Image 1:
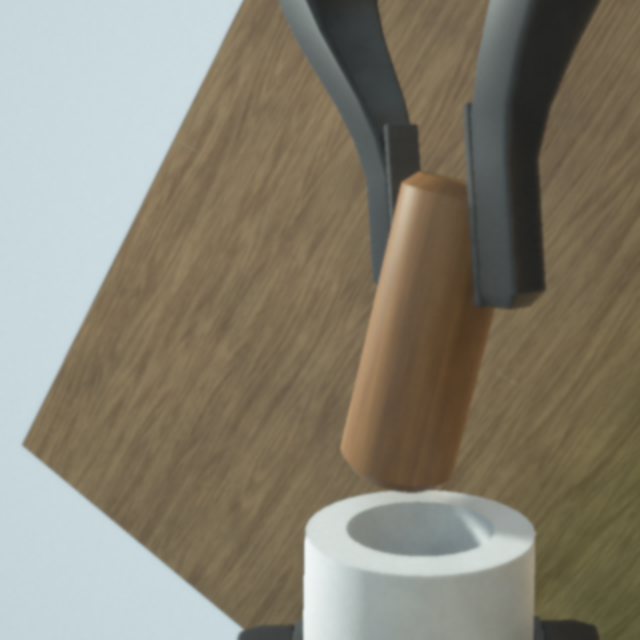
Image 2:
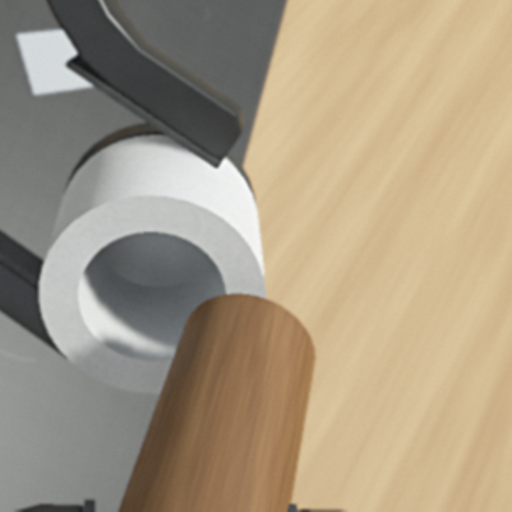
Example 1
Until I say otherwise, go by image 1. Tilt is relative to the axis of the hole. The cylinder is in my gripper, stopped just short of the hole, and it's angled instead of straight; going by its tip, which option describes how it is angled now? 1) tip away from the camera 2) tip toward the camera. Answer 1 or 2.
1
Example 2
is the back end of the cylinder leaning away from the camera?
no
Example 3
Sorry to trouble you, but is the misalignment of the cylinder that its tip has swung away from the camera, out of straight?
Yes
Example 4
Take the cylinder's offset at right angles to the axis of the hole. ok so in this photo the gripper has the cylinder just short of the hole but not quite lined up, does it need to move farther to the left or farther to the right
farther to the right
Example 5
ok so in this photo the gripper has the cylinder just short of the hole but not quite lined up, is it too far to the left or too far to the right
too far to the left
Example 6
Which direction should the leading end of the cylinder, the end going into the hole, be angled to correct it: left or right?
right
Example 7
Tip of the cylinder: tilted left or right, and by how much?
Left by 12°
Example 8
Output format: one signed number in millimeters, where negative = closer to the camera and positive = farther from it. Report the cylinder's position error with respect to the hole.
12
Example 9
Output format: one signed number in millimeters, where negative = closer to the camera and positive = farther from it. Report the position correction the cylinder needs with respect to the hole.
-12
